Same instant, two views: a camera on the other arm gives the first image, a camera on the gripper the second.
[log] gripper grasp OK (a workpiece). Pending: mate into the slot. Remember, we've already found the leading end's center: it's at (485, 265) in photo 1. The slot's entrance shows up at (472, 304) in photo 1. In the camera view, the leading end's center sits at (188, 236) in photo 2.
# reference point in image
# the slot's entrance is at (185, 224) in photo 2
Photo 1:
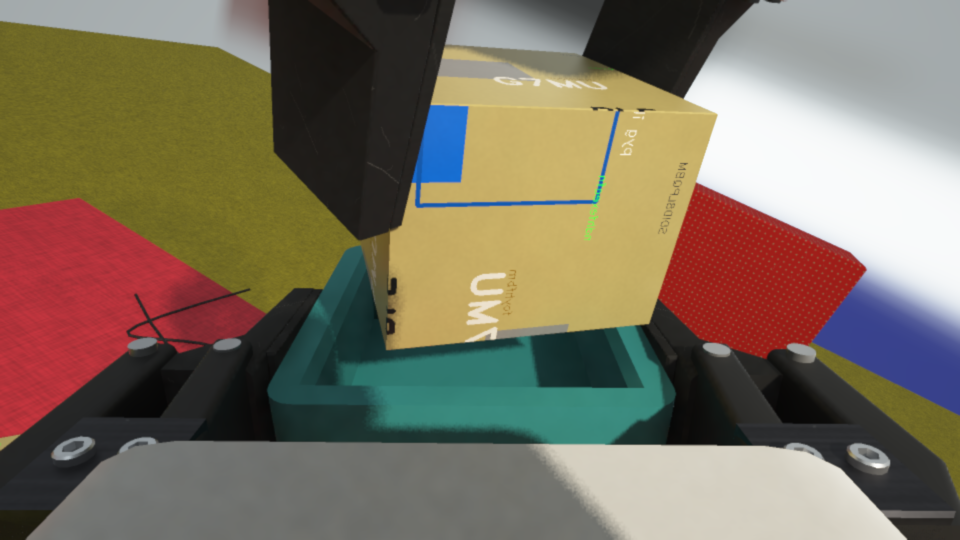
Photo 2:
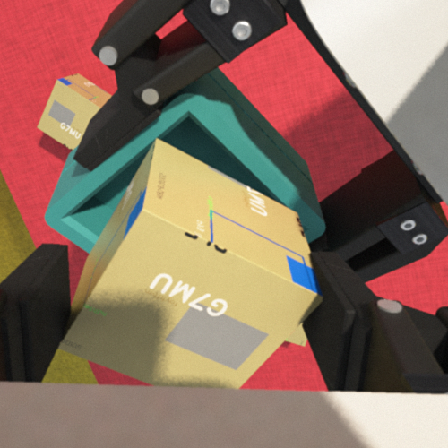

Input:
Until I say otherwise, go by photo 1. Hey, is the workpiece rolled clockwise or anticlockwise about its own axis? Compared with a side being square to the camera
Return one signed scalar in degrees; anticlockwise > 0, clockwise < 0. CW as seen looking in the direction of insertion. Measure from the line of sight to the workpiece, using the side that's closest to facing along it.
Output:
+21
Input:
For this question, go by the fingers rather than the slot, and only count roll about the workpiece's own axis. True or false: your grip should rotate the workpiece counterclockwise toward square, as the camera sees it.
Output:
True
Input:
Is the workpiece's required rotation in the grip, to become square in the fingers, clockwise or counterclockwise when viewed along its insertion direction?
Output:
Counterclockwise
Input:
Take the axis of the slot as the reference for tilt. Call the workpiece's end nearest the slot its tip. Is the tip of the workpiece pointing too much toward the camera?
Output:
No
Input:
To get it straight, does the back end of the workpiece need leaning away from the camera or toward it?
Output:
Away from the camera
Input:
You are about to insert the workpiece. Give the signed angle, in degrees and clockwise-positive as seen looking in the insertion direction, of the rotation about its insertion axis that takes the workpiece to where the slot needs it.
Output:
+17°
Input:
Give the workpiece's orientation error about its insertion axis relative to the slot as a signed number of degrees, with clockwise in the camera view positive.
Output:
-17°
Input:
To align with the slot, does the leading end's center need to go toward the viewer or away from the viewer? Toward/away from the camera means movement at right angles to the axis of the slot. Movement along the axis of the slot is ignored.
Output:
Away
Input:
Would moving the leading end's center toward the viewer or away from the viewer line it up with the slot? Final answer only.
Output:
Away
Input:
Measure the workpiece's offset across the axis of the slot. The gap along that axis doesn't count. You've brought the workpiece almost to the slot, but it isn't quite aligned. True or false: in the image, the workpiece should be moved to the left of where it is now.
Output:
True
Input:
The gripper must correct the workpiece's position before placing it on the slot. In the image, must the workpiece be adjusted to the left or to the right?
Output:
To the left
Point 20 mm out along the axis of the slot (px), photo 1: (473, 222)
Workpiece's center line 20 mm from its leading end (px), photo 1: (497, 177)
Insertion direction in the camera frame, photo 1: [-0.01, 0.91, 0.42]
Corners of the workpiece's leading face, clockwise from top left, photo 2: (156, 137), (297, 212), (214, 314), (86, 258)
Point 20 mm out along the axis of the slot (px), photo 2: (183, 265)
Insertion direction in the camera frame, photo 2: [0.02, -0.64, 0.77]
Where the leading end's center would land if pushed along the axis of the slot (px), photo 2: (189, 212)
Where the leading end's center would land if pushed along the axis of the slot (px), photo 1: (484, 314)
